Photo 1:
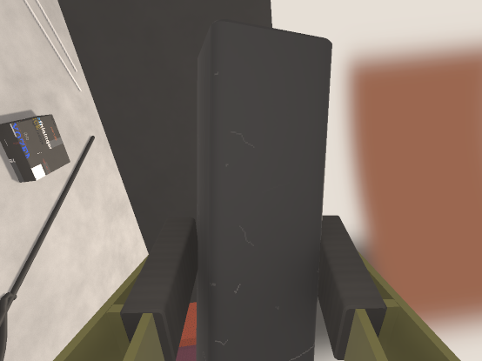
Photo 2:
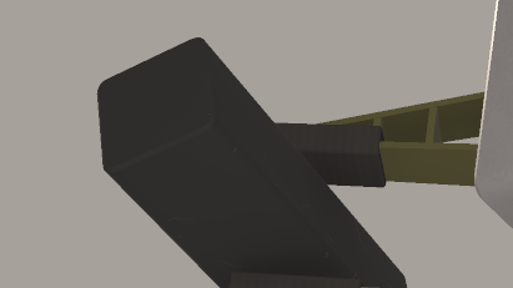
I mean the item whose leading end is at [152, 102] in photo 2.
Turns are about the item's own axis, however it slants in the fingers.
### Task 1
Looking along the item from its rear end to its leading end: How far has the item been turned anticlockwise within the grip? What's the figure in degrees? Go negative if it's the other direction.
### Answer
-18
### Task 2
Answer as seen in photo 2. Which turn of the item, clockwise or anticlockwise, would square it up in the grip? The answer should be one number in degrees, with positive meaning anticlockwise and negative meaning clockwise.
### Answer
-18
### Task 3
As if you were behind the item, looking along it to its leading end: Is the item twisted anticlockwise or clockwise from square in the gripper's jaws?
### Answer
clockwise
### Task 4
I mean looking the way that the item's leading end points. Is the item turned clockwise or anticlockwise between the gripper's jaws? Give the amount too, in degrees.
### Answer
clockwise, 18°
